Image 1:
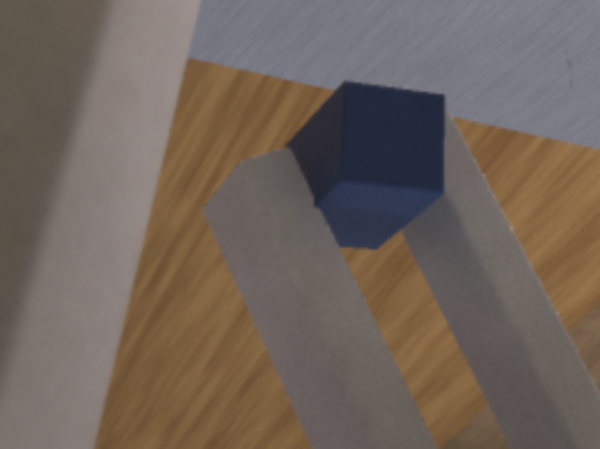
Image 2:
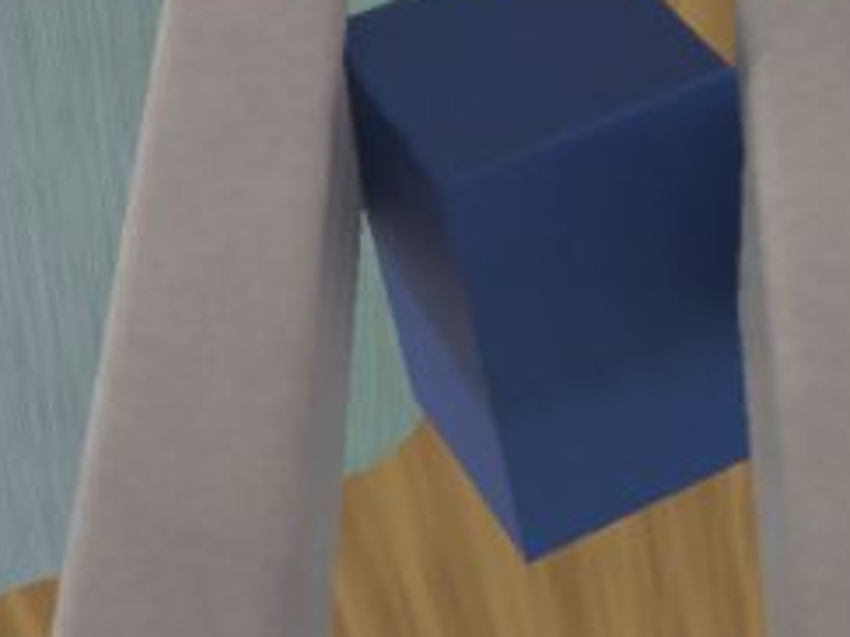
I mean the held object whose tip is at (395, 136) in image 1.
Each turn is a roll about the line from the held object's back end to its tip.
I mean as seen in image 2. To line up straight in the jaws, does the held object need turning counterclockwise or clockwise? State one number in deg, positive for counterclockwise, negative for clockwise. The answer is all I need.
-26
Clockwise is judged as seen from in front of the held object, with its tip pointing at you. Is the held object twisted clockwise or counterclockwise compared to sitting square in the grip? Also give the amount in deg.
clockwise, 26°
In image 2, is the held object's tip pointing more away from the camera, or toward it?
away
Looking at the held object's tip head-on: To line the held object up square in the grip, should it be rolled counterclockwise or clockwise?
counterclockwise
